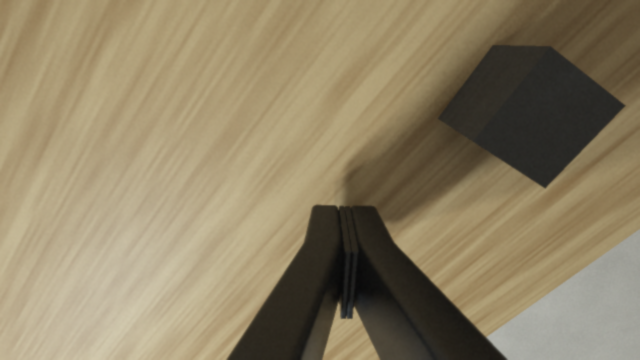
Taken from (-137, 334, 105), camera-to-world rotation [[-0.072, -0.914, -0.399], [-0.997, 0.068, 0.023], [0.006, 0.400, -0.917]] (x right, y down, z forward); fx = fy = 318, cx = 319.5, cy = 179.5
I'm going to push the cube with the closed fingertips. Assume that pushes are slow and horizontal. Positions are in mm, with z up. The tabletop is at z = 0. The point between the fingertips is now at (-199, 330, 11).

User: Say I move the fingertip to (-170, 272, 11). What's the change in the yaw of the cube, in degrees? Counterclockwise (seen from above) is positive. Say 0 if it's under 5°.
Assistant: 30

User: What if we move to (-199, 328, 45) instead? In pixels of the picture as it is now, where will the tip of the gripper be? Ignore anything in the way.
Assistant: (357, 311)

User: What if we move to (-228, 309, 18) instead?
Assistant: (403, 308)
